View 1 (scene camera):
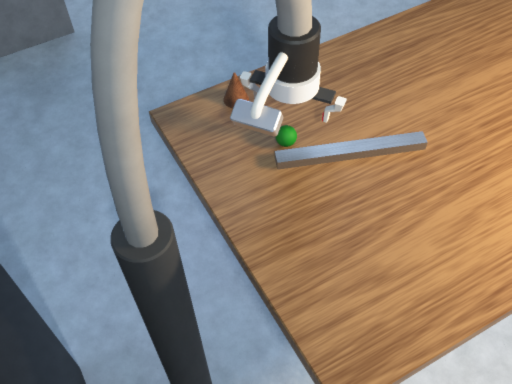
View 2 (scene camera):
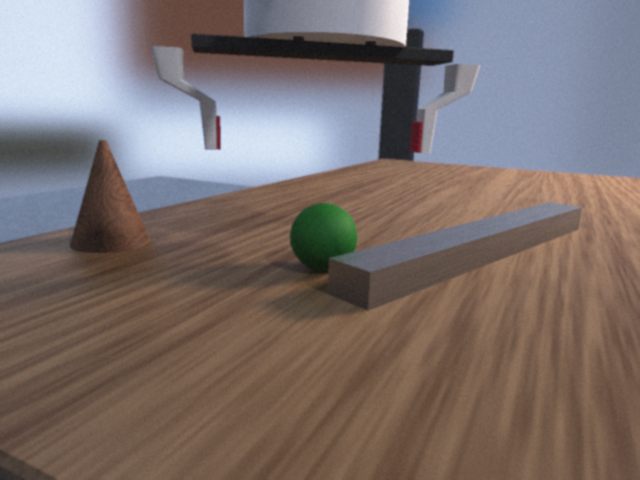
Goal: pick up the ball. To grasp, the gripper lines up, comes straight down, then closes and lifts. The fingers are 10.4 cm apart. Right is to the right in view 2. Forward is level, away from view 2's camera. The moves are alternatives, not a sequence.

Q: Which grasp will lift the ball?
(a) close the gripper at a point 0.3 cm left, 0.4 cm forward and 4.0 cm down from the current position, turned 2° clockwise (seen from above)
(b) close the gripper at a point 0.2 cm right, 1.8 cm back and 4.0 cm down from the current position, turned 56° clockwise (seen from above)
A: (b)

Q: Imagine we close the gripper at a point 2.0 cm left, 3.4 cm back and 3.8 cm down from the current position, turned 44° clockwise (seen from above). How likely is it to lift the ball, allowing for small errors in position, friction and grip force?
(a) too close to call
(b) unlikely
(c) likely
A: b

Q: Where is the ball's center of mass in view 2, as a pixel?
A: [323, 236]

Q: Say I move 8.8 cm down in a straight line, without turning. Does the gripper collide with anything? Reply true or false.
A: true

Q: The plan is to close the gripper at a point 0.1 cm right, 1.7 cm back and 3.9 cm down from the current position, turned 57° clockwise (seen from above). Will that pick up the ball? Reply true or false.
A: true

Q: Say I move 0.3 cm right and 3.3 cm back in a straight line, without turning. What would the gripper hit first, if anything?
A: Nothing

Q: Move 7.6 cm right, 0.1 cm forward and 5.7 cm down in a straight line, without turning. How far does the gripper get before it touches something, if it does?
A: About 5.2 cm

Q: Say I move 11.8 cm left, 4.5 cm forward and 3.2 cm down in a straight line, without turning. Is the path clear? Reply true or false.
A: false
